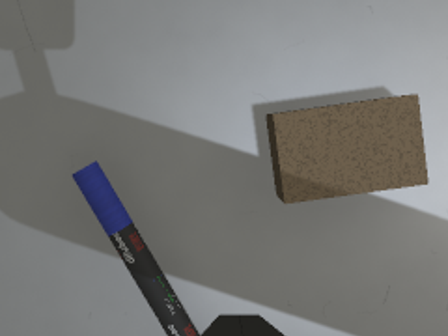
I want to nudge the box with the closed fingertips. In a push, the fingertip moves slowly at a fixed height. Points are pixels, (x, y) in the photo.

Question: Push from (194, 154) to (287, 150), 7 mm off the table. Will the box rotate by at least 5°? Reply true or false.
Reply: false
